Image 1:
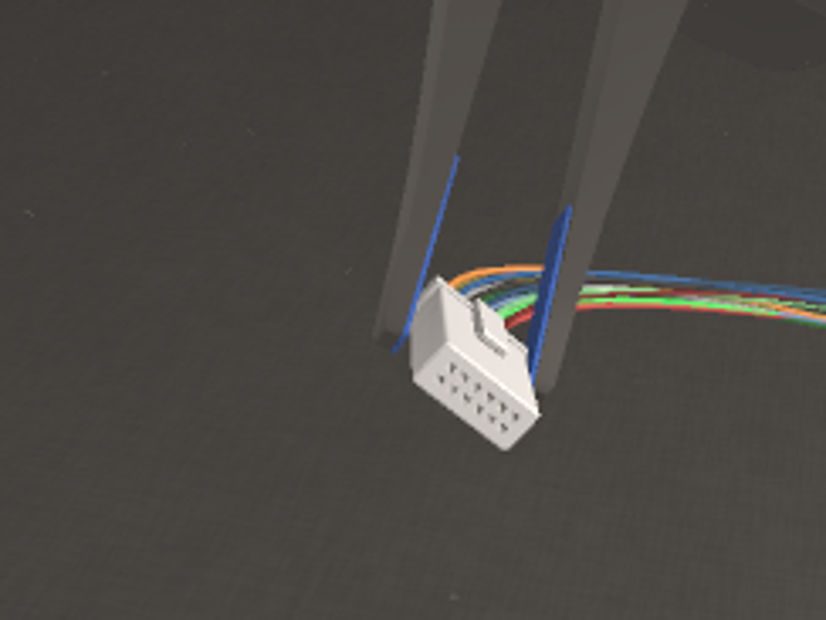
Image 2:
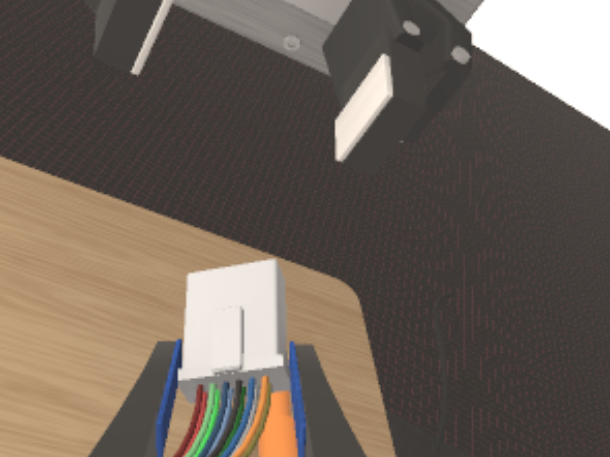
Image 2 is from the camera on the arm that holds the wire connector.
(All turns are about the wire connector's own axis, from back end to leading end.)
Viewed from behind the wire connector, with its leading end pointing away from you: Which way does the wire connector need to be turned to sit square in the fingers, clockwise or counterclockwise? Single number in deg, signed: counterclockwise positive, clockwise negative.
-17
